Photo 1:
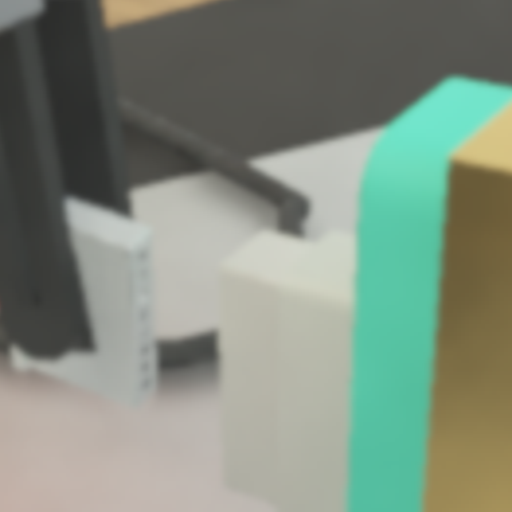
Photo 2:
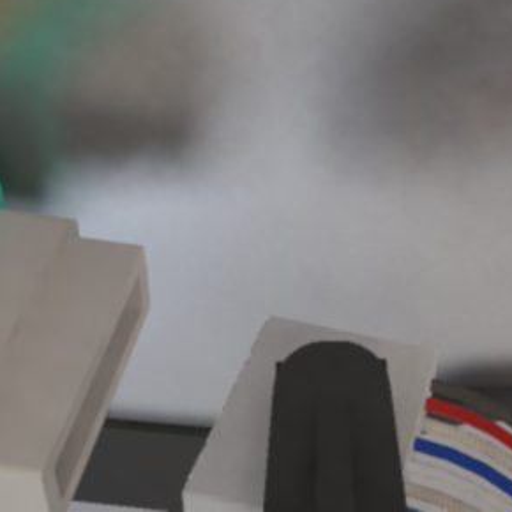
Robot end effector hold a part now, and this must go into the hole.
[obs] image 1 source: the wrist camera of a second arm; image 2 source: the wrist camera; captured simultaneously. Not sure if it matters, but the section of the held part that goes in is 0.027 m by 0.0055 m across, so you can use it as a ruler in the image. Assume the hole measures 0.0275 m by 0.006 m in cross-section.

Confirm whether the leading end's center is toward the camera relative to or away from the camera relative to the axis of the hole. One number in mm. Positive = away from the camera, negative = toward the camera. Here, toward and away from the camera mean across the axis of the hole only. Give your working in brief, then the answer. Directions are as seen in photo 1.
Photo 1: leading end at (144, 322), hole at (243, 362)
Photo 2: leading end at (229, 411), hole at (103, 379)
Let g be the gap along the axis, d the offset away from photo 1's camera, and s the offset downward in photo 1
s ≈ -1.2 mm
In photo 1 it looks 13.9 mm out along the axis: 0.9 g - 0.44 d = 13.9
In photo 2 it looks 14.1 mm out along the axis: 0.96 g + 0.28 d + 0.01 s = 14.1
Solving: g = 15.0 mm, d = -1.0 mm
So: -1.0

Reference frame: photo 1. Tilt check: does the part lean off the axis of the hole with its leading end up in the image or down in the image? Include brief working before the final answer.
Leading end at (144, 322)
10 mm back along its center line: (81, 298)
If it were straight, that would be at (82, 304)
The difference has a component of 5.1 px up in the image
At about 7.5 px/mm, that's 5.1 / 7.5 = 0.7 mm
Its tail end leans asin(0.7 / 10) = 4° that way, so its leading end points down in the image
So: Down

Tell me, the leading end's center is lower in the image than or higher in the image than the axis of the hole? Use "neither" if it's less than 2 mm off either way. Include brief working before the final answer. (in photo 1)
Leading end at (144, 322), hole at (243, 362)
Gap along the axis ≈ 15.0 mm
Pushed straight in, it lands at (243, 352)
Its miss has a component of 9.9 px up in the image
Scale that way ≈ 7.95 px/mm
Offset = 9.9 / 7.95 = 1.2 mm
So: neither

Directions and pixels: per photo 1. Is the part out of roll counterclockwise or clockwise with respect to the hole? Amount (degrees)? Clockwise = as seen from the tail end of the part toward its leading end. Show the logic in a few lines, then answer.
Across its leading end, its midline runs from (141, 237) to (146, 400)
Matched to the hole, that would run from (148, 231) to (140, 405)
So it's rolled about 6° clockwise
So: Clockwise, 6°

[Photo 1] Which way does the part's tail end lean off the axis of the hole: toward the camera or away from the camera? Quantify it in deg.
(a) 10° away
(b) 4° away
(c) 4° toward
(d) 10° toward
c

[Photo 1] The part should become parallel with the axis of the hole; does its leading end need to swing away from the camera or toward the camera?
Toward

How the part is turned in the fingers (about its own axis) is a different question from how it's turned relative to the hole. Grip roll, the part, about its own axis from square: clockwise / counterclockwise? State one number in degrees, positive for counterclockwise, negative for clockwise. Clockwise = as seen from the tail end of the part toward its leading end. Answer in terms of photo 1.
-9
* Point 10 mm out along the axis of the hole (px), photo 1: (177, 342)
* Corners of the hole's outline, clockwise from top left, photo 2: (138, 273), (142, 307), (61, 502), (53, 468)
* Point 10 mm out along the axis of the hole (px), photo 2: (189, 393)
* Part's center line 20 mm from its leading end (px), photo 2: (407, 453)
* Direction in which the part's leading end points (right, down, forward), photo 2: [-0.96, -0.16, 0.22]
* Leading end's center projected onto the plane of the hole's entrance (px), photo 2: (98, 390)

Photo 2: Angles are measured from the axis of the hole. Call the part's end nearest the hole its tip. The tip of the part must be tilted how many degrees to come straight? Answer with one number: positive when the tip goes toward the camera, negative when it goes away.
+4°

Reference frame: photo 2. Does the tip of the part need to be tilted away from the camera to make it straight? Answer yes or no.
no
